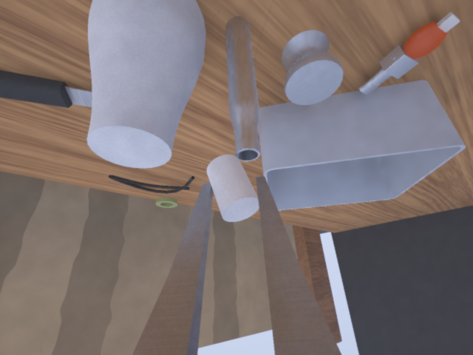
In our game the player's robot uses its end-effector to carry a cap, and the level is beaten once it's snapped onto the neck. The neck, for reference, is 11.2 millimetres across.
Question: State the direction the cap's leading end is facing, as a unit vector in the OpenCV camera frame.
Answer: [-0.33, -0.72, 0.61]

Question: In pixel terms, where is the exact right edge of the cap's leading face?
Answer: (239, 162)

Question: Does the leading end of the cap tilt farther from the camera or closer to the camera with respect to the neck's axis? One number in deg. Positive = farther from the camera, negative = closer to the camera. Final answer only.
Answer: 14

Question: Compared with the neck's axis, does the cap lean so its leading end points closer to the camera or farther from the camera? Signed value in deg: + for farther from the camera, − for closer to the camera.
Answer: 14

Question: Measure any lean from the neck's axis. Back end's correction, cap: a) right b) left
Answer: b

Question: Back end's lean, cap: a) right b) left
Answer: a

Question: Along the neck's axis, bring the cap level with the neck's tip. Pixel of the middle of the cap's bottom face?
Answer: (223, 161)

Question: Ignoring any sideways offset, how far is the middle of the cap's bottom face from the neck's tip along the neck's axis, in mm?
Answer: 3 mm

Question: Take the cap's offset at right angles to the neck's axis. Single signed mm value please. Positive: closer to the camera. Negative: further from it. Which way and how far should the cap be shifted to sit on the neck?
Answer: 4

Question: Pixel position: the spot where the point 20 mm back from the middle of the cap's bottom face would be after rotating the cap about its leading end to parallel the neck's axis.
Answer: (224, 209)

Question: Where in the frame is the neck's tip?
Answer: (247, 155)

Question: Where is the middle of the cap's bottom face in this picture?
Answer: (223, 167)

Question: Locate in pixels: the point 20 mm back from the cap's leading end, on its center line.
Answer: (238, 201)
